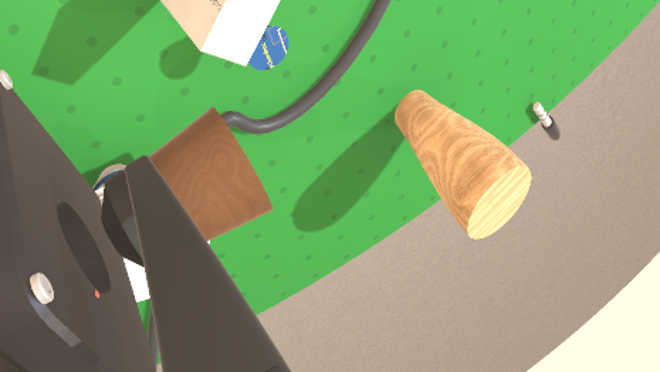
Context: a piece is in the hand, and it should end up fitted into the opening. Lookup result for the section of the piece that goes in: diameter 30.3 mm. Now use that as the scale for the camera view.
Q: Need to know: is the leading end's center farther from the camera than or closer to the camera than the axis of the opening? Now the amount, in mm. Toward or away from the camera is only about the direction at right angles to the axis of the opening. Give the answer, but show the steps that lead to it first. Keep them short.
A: Leading end at (112, 236), opening at (84, 247)
Gap along the axis ≈ 9.2 mm
Pushed straight in, it lands at (85, 251)
Its miss has a component of 1.4 px closer to the camera
Scale that way ≈ 0.83 px/mm
Offset = 1.4 / 0.83 = 1.7 mm
Answer: 1.7 mm closer
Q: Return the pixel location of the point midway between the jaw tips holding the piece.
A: (160, 198)
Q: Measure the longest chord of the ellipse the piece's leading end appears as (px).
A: 47
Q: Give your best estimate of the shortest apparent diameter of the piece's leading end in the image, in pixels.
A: 8
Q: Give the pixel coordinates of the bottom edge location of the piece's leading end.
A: (124, 257)
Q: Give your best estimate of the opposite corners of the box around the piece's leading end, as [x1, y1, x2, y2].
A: [100, 215, 124, 257]
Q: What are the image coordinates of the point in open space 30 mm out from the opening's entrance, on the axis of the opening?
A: (174, 196)
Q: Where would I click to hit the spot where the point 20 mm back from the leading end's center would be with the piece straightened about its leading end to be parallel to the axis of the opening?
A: (173, 201)
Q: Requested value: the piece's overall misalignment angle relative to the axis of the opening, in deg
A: 1
